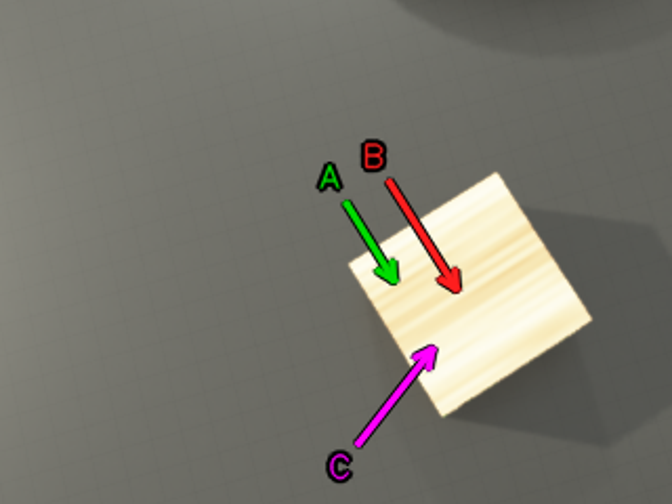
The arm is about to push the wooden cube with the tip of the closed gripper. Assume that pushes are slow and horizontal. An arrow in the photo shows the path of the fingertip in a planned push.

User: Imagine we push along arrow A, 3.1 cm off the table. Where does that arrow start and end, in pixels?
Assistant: From [346, 203] to [394, 280]

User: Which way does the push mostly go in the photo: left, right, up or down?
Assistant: down

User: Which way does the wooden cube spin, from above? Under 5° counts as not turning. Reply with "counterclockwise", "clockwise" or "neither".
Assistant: counterclockwise
